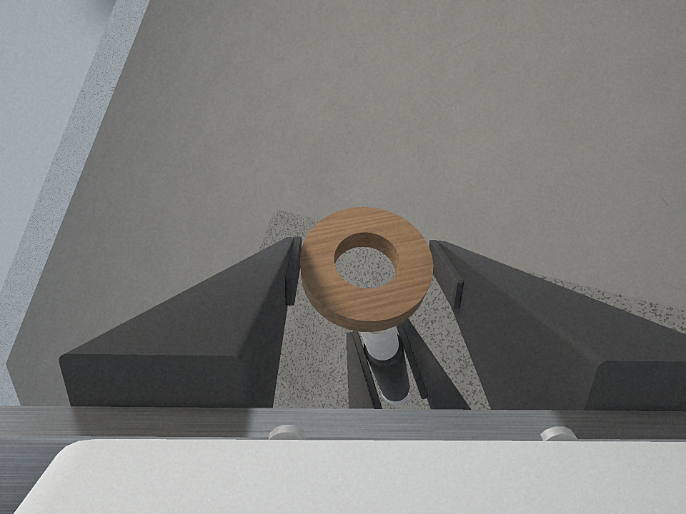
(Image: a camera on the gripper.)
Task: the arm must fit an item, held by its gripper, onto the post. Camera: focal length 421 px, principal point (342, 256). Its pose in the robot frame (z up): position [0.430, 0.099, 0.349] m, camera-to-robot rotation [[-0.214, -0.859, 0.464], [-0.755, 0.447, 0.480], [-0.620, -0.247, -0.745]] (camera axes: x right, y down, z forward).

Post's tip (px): (375, 322)
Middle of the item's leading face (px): (364, 272)
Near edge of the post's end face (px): (379, 333)
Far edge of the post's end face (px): (372, 311)
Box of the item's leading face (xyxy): [301, 222, 427, 331]
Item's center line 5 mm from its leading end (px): (365, 265)
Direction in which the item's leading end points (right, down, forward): [-0.04, 0.53, 0.85]
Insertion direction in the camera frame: [0.18, 0.50, 0.85]
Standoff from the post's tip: 11.4 mm
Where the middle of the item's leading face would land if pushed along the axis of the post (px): (368, 287)

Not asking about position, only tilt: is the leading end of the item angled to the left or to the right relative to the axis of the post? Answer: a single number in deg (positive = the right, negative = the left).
-13

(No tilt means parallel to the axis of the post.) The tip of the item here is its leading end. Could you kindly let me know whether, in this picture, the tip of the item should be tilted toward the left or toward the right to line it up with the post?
The tip should be tilted toward the right.

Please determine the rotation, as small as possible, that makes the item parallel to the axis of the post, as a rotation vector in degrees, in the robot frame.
[-13, 1, 1]

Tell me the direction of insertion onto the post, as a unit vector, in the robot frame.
[-0.07, 0.50, -0.86]

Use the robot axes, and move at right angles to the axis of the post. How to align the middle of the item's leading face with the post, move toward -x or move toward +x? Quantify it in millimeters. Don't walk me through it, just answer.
13.2 mm -x

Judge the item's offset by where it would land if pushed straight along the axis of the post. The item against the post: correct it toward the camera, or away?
toward the camera

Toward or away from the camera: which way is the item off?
Away from the camera

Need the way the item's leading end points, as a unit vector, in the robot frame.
[-0.05, 0.68, -0.73]
